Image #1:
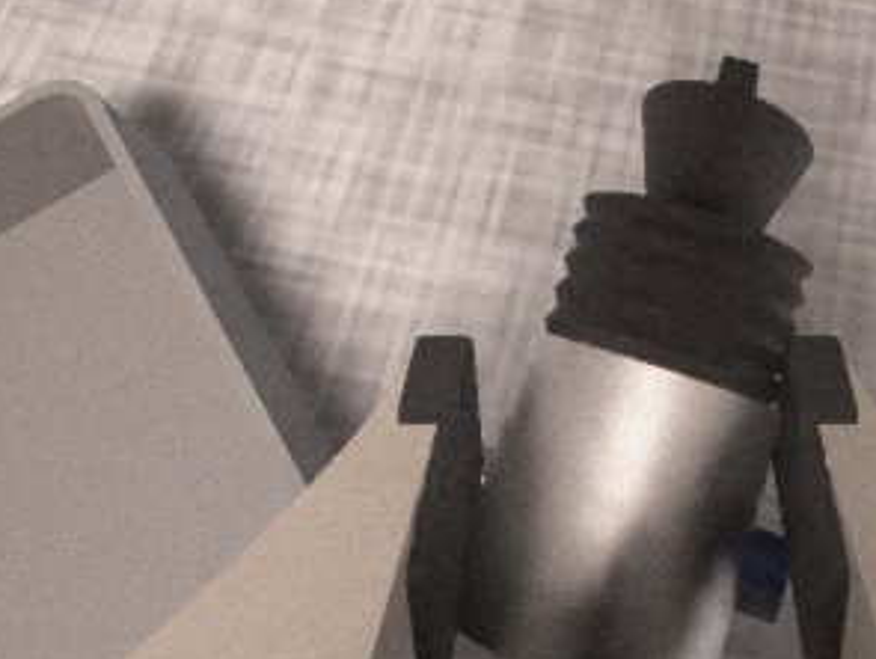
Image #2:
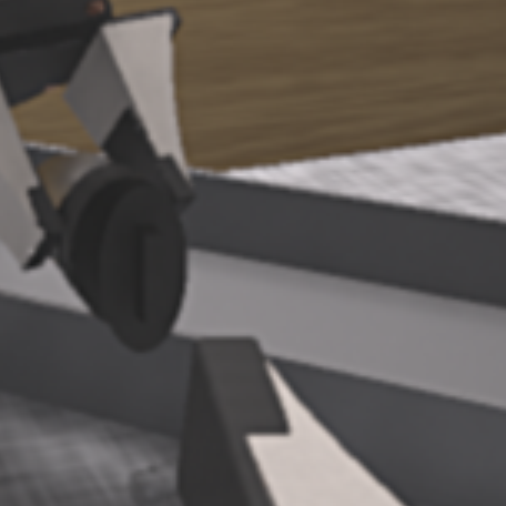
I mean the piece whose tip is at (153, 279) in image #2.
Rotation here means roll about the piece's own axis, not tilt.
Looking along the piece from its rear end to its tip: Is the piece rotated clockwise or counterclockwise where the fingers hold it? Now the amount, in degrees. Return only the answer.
Counterclockwise, 5.0 degrees

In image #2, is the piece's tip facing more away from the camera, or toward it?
Toward

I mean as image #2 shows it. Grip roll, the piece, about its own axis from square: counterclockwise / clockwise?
Clockwise
